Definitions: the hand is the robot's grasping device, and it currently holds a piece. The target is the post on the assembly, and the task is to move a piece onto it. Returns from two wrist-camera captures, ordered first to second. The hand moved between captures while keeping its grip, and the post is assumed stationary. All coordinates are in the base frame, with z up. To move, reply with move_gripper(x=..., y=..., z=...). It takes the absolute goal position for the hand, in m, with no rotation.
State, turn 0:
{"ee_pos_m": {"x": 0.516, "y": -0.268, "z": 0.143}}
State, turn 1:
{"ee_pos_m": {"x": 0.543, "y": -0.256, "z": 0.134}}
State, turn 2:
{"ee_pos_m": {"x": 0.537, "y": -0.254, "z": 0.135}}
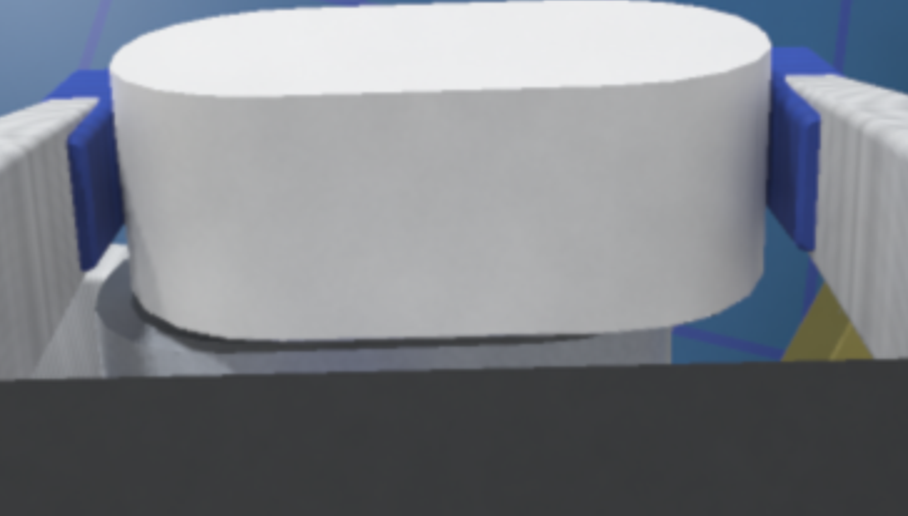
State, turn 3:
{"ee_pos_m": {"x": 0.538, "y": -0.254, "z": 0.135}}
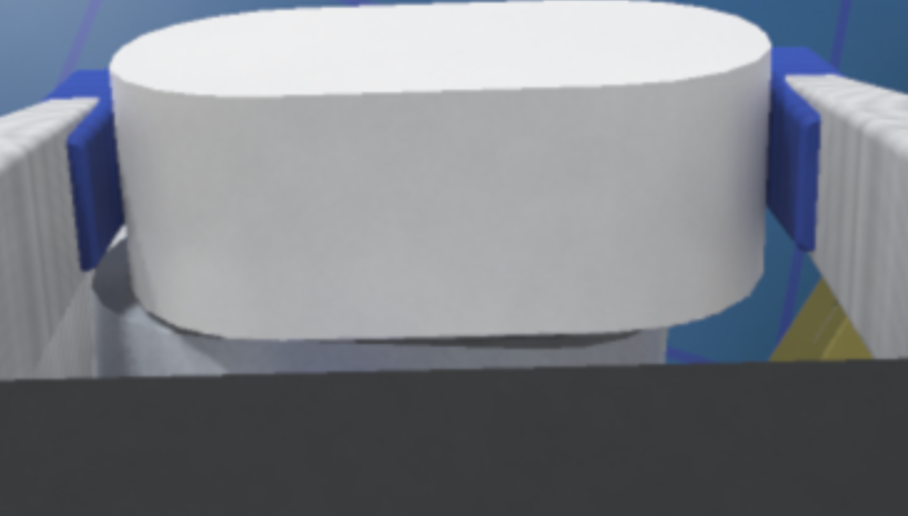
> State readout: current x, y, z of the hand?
{"x": 0.538, "y": -0.254, "z": 0.135}
